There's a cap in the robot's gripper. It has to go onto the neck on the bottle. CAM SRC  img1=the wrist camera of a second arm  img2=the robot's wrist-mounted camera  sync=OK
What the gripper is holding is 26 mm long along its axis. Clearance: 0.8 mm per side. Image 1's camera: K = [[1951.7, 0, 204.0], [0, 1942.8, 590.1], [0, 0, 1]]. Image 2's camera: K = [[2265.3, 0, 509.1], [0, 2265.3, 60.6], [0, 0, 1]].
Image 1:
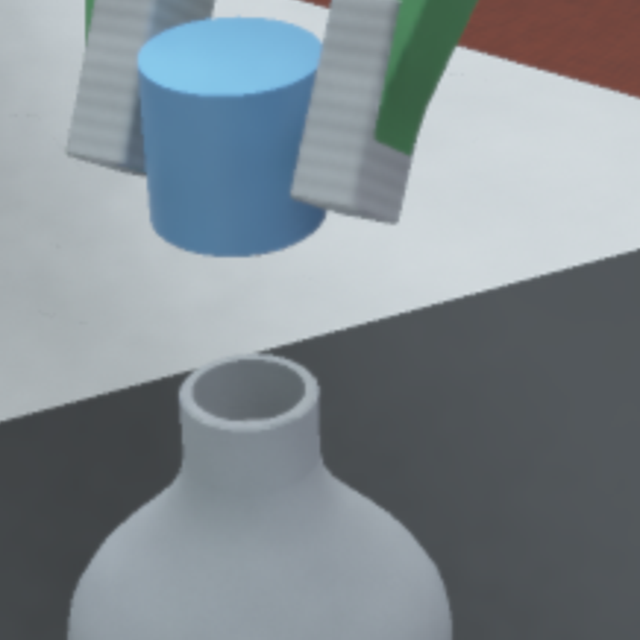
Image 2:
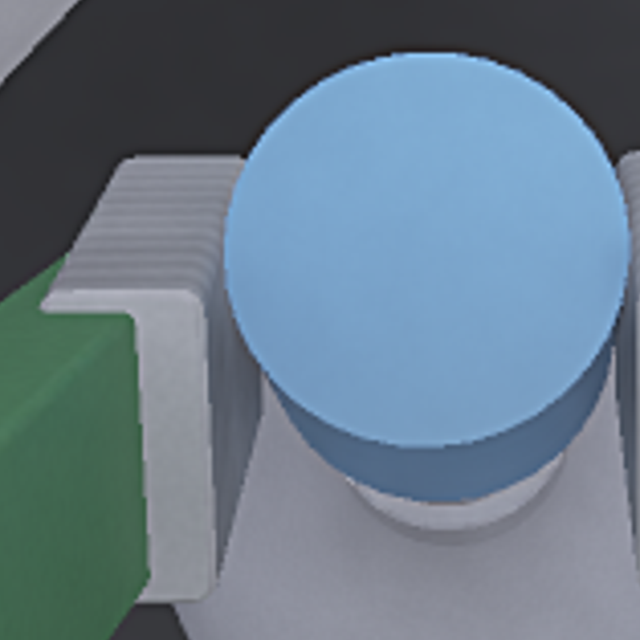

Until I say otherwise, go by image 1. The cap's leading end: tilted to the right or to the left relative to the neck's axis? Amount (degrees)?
0 deg
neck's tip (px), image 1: (248, 389)
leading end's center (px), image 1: (238, 214)
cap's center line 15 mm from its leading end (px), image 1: (234, 124)
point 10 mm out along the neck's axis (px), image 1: (246, 337)
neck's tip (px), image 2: (448, 403)
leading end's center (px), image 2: (440, 326)
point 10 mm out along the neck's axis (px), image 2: (444, 382)
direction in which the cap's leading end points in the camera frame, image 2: [0.01, 0.33, 0.95]
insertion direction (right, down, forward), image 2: [0.01, 0.32, 0.95]
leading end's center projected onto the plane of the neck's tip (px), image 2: (452, 400)
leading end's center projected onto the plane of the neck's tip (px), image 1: (246, 390)
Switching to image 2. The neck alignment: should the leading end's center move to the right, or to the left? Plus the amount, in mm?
0.4 mm left
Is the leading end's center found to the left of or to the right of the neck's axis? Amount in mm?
0.4 mm right
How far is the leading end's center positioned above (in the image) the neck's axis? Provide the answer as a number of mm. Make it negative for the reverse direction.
+0.2
